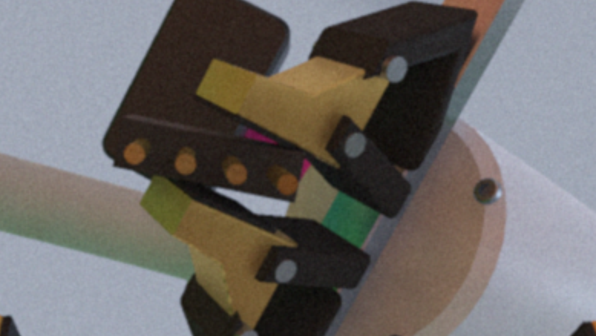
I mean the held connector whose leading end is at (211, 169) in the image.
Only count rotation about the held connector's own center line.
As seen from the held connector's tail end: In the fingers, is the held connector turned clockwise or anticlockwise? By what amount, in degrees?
clockwise, 16.1°
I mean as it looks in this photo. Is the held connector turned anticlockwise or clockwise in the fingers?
anticlockwise
